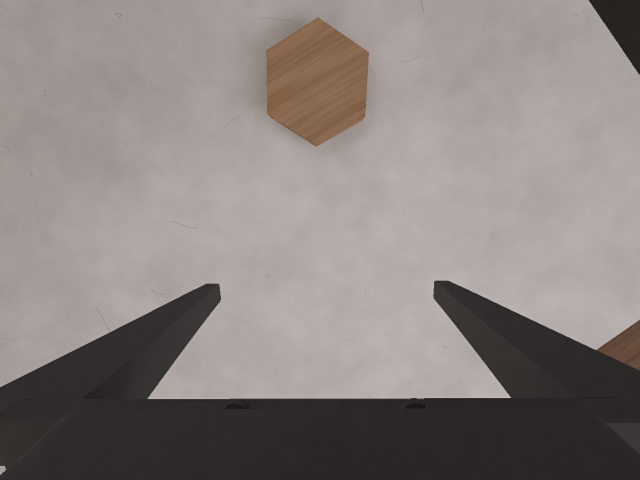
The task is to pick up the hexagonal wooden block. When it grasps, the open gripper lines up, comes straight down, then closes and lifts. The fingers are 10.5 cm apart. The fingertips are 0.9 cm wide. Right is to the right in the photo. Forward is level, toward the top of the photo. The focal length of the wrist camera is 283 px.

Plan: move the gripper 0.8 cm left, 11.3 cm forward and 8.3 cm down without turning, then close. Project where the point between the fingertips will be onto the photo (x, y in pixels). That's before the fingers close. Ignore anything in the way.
(315, 88)

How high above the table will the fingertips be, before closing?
1.1 cm

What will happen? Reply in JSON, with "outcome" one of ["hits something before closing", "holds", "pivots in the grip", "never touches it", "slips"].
{"outcome": "holds"}

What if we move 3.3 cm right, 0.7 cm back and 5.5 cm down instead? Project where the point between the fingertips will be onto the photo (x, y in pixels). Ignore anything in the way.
(374, 268)

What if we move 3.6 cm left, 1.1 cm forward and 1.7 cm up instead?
(240, 281)

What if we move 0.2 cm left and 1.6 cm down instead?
(323, 278)
